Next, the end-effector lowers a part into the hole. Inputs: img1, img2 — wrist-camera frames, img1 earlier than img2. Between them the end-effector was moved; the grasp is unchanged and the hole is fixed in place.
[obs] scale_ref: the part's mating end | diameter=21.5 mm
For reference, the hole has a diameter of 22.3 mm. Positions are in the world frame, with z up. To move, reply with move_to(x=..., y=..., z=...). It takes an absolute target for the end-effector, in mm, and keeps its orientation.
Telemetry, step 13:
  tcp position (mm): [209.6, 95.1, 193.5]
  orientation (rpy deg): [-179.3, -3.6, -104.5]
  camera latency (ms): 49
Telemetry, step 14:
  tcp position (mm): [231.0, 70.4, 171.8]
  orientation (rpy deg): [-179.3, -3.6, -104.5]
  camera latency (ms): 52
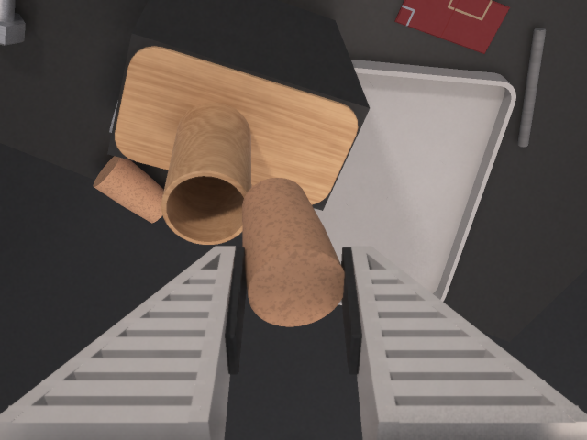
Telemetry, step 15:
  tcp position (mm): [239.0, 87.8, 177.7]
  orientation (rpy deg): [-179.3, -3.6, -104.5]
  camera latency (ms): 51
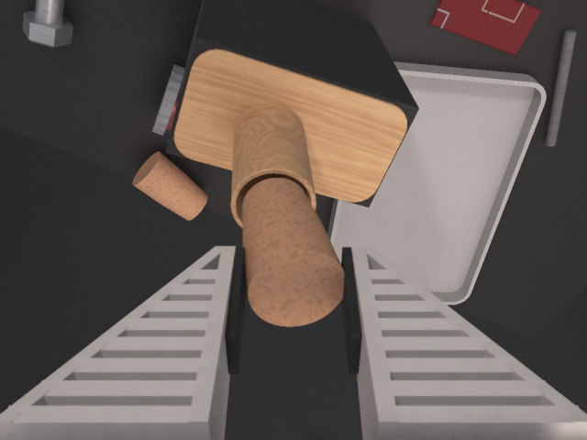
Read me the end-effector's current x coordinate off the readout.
239.0 mm
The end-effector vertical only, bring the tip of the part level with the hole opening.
move_to(x=239.0, y=87.8, z=170.6)
